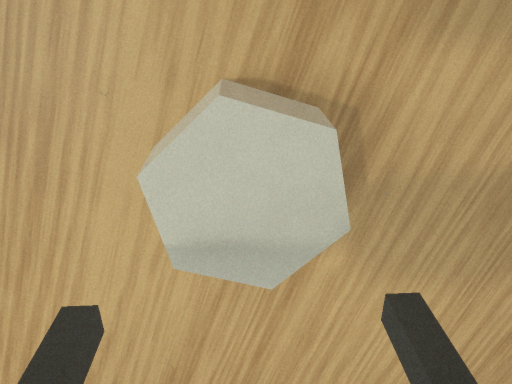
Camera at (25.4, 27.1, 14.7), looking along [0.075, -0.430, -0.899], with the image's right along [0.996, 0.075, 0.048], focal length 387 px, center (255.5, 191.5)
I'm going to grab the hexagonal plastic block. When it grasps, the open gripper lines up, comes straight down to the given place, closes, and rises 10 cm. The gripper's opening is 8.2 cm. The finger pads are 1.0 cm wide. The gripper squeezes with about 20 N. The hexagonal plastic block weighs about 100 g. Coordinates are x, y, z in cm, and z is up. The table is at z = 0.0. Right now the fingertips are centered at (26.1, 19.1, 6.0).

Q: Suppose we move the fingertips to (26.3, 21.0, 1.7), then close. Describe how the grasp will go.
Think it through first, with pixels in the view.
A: Open fingertips: (138, 192) and (358, 186)
Their height above the table: 1.7 cm
Way in: clear.
The fingers overlap it by 1.2 cm from their tips.
Width at the pads: 6.9 cm
Once gripped, the pads press on it about 10° from head-on.
Weight: about 100 g
Center of mass: (247, 186), 0.0 cm horizontally from the middle of where it's gripped
The pads can hold that.
Answer: It's held firmly, and lifts cleanly.

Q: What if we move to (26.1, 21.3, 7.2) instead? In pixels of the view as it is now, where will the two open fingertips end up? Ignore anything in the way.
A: (78, 282) and (417, 270)

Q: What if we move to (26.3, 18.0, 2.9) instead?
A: (136, 278) and (353, 270)
